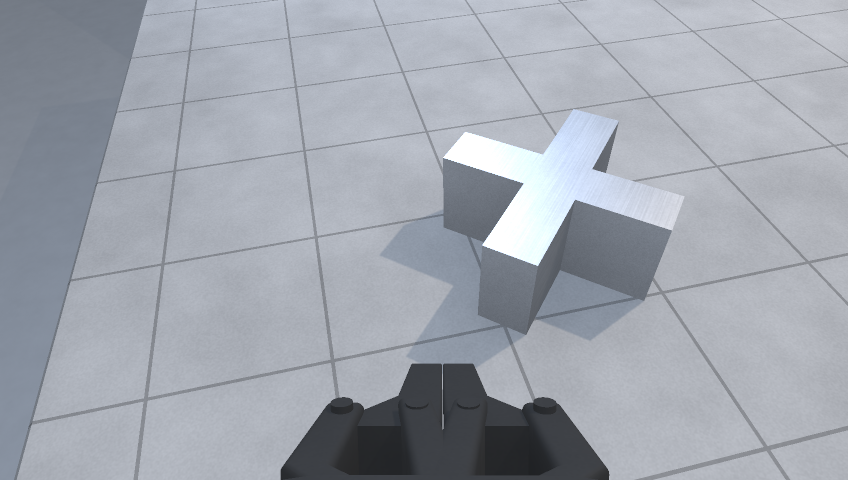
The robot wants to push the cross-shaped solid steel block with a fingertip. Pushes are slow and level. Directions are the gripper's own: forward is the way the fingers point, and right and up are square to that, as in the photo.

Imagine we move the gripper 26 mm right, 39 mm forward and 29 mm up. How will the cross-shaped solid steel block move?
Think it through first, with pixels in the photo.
The push goes from (442, 398) to (524, 256).
In the photo, it goes mostly up.
The center of mass is at (551, 213). Projected to the push's height, it's at (552, 209).
The push's line passes through the center of mass.
Pushing up, through the center of mass, slides it with almost no turn.
Answer: It slides along with almost no turn.
